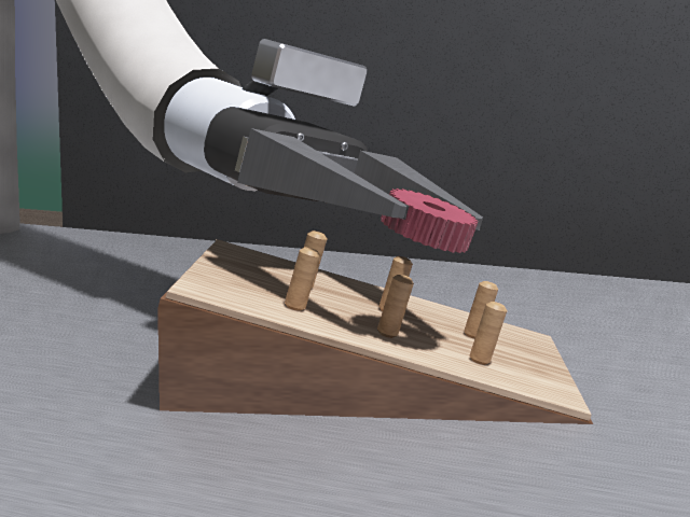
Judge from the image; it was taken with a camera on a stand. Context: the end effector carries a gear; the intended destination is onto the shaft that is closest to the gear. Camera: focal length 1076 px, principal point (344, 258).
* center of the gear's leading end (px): (424, 234)
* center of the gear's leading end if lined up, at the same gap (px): (418, 231)
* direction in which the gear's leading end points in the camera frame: [-0.32, 0.91, 0.26]
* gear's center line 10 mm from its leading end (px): (430, 216)

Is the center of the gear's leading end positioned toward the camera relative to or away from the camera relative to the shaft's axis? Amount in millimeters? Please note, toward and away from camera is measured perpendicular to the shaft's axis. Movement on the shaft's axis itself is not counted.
Unclear from this view: probably between 5.0 mm toward and 7.0 mm away. I'd look again from closer, or from another side.

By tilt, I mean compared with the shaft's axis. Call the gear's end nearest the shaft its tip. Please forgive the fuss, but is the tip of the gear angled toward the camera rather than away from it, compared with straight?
No

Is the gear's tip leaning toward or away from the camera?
It's leaning away from the camera.
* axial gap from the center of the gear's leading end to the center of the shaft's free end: 25.9 mm
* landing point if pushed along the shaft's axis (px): (409, 279)

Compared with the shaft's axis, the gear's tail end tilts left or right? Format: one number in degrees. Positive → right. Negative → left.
3.2

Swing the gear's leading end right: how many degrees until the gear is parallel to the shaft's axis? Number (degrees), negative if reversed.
3.2
